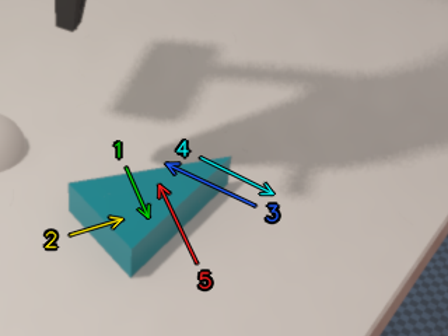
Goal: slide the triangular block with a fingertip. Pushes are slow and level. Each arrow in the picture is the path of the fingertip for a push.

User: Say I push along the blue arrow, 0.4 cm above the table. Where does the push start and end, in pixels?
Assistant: From (255, 205) to (166, 164)

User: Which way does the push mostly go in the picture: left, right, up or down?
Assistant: left

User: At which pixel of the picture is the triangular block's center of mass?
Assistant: (144, 208)

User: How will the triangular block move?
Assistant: It slides, and turns counterclockwise by about 40° (seen from above).
